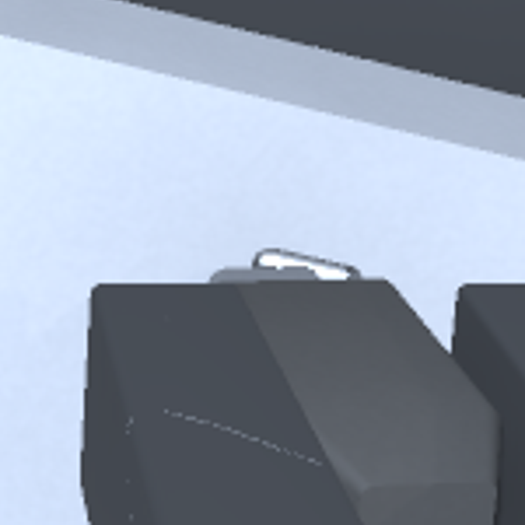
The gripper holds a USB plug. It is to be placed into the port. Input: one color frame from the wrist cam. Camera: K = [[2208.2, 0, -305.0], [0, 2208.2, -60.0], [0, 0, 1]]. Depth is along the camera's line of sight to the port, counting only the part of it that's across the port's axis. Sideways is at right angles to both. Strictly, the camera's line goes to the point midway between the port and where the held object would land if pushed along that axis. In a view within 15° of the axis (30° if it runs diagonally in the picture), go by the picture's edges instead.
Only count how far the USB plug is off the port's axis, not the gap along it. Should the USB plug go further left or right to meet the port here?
right
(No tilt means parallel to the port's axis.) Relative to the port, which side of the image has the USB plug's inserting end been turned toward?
Left
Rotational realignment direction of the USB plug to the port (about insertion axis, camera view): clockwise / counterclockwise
clockwise
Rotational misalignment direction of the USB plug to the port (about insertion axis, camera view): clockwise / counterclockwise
counterclockwise
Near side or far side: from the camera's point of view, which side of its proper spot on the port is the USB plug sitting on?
Near side
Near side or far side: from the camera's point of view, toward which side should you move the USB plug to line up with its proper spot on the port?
Far side
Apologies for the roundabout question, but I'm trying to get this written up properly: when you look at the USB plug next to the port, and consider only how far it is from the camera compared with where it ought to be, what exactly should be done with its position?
Move it farther from the camera
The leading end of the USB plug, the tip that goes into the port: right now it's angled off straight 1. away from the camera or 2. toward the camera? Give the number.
2
